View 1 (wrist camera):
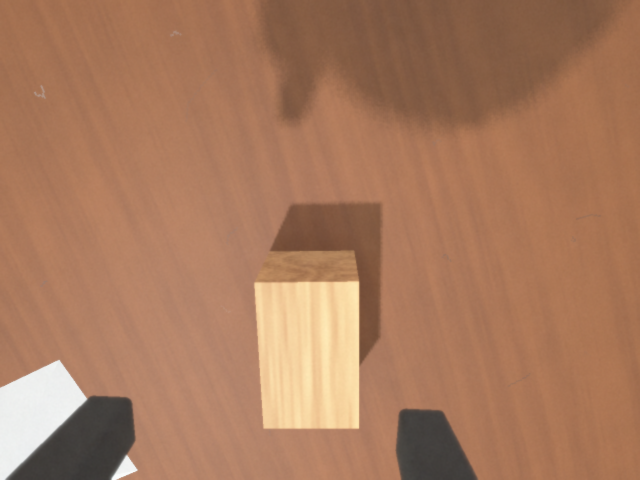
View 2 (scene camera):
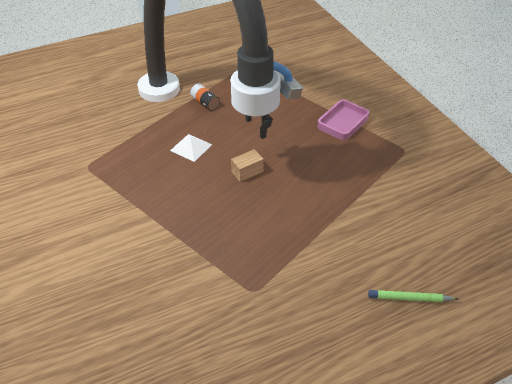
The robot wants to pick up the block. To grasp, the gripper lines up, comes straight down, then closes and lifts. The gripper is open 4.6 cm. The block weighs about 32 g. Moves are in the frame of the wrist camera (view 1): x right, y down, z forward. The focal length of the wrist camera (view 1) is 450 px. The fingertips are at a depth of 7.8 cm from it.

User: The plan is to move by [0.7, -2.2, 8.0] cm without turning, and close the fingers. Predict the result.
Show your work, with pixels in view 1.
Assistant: Open fingertips: [246, 268] and [376, 273]
Their height above the table: 1.0 cm
Way in: clear.
The fingers overlap it by 2.3 cm from their tips.
Width at the pads: 3.1 cm
Once gripped, the pads press on it head-on.
Weight: about 32 g
Center of mass: [311, 334], 2.3 cm horizontally from the middle of where it's gripped
The pads can hold that.
Answer: It's held firmly, and lifts cleanly.
